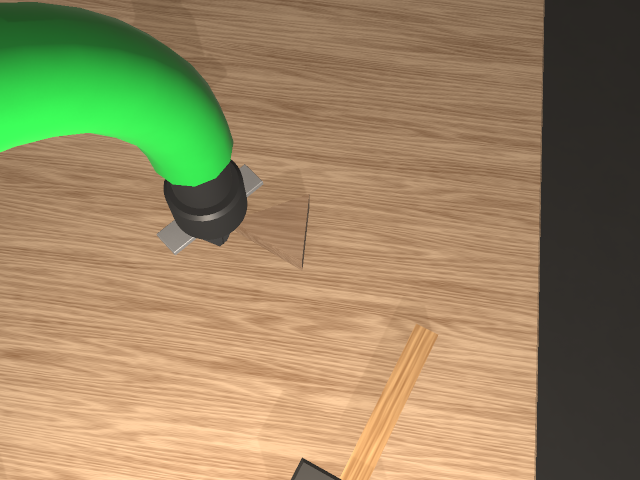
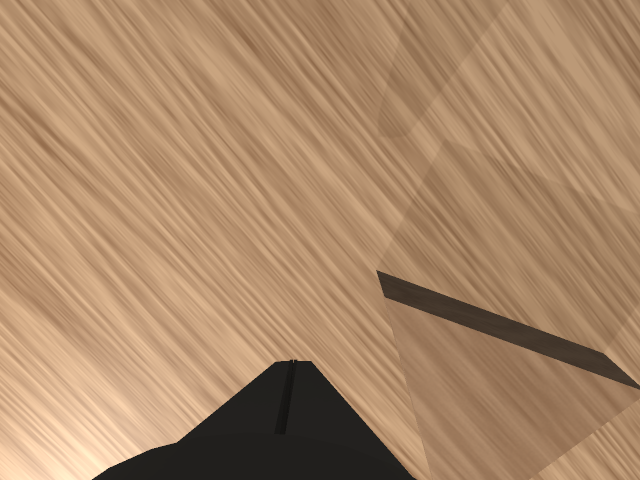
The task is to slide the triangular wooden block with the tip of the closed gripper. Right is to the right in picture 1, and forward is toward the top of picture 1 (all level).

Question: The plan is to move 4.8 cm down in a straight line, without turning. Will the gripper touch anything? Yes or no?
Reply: Yes
